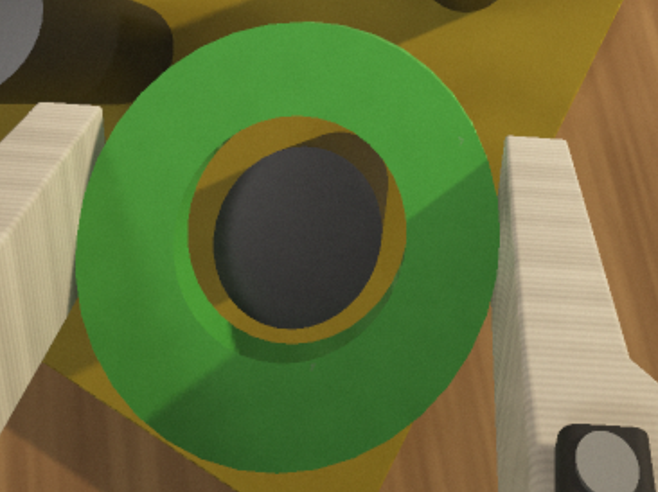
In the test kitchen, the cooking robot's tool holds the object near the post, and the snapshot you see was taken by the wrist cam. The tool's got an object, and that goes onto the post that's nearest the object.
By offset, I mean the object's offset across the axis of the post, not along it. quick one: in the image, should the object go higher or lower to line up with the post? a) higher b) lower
b
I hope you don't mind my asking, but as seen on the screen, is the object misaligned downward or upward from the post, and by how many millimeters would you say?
Upward, 2.1 mm
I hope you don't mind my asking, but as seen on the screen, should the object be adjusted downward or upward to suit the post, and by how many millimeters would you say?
Downward, 2.1 mm
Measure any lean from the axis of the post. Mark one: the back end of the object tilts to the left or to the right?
left
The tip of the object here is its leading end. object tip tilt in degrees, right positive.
2
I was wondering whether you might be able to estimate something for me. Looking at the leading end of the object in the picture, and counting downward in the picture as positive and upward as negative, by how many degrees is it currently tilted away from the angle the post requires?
-7°
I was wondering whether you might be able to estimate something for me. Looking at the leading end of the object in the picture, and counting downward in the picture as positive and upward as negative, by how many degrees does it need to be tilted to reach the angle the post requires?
+7°
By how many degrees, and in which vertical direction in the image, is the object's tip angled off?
7° up
